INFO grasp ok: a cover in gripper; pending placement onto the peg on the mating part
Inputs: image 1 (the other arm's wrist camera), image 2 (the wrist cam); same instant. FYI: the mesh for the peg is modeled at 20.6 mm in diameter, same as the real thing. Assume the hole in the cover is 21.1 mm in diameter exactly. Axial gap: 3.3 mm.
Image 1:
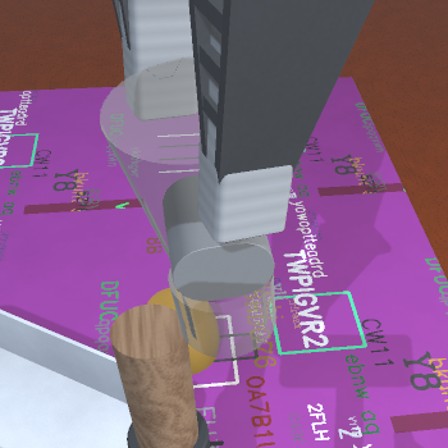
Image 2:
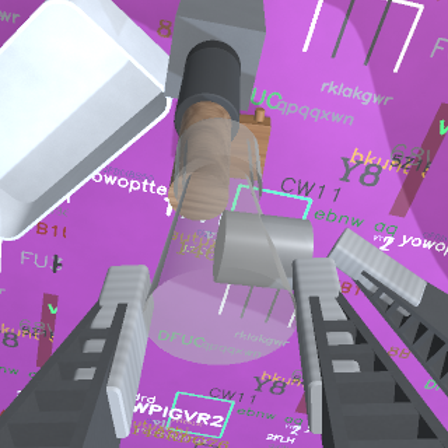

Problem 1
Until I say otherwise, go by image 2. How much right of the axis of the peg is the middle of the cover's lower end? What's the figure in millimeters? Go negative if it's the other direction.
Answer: +4.8
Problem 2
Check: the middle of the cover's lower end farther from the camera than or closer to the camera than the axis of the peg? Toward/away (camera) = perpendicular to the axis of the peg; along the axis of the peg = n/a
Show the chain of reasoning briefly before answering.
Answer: Image 2: leading end at (217, 150), peg at (198, 197)
Image 1: leading end at (228, 320), peg at (148, 330)
Let g be the gap along the axis, d the offset away from image 2's camera, and s the offset to the right in image 2
s ≈ 4.8 mm
In image 2 it looks -15.0 mm out along the axis: 0.61 g + 0.79 d - 0.02 s = -15.0
In image 1 it looks 21.5 mm across the axis (right is positive): -1.0 d + 0.01 s = 21.5
Solving: g = 3.3 mm, d = -21.5 mm
Final answer: closer
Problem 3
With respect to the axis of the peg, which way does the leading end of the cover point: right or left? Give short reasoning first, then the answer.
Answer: Leading end at (217, 150)
50 mm back along its center line: (219, 277)
If it were straight, that would be at (209, 264)
The difference has a component of 12.0 px right
At about 4.14 px/mm, that's 12.0 / 4.14 = 2.9 mm
Its tail end leans asin(2.9 / 50) = 3° that way, so its leading end points left
Final answer: left
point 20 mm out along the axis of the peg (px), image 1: (137, 274)
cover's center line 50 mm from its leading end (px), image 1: (202, 160)
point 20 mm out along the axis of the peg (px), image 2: (193, 236)
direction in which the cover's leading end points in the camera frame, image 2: [-0.01, -0.57, 0.82]
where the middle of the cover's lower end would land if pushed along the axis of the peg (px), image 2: (217, 145)
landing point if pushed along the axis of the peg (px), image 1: (228, 329)
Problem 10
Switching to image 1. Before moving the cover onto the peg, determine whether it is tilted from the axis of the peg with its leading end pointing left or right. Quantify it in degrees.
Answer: right, 5 degrees
